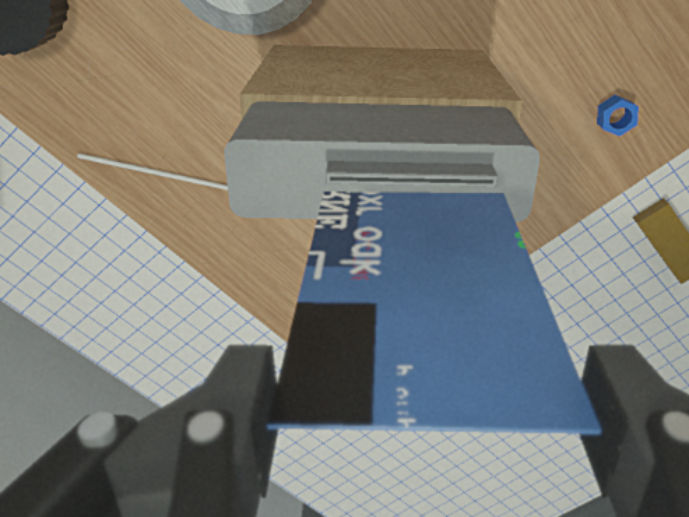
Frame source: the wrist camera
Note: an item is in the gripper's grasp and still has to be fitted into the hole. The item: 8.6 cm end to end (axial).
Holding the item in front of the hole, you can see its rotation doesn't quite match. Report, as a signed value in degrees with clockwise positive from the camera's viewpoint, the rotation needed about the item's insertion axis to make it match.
+2 degrees
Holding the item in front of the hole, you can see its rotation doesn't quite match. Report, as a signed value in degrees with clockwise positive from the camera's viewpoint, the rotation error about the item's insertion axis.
-2 degrees
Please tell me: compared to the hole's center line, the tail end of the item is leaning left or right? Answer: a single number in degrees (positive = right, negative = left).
-2
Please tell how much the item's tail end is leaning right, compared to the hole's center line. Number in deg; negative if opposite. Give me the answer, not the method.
-2
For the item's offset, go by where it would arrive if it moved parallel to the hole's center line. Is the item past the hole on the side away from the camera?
No
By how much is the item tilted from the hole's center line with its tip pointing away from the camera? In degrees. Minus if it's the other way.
1
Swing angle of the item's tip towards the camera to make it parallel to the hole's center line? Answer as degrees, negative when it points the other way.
1
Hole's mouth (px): (411, 180)
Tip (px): (413, 193)
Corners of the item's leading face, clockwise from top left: (328, 191), (499, 192), (498, 195), (328, 193)
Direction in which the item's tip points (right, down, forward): [0.02, -0.43, 0.90]
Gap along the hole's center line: 17.6 mm
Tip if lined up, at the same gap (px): (415, 205)
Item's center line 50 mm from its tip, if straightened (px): (429, 297)
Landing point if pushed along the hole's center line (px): (409, 168)
